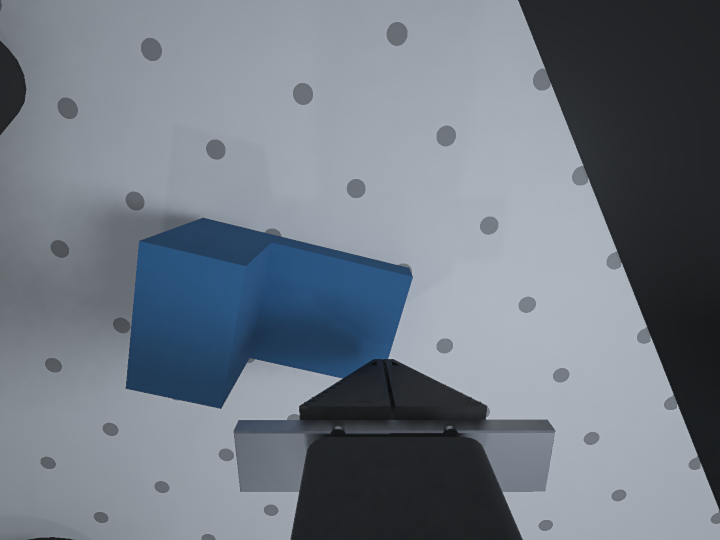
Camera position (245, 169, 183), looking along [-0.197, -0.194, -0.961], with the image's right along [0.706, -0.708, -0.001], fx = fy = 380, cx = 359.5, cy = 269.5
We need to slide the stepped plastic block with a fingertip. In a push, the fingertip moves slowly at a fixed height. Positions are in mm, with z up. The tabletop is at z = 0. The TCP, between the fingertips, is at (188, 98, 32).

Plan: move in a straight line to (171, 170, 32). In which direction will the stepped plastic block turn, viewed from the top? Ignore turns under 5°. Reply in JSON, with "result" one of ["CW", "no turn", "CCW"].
{"result": "CCW"}

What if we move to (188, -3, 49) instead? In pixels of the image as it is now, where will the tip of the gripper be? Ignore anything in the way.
(538, 527)

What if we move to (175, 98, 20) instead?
(361, 374)

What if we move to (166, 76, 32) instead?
(381, 427)

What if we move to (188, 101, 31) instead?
(378, 364)

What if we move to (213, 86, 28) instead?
(439, 347)
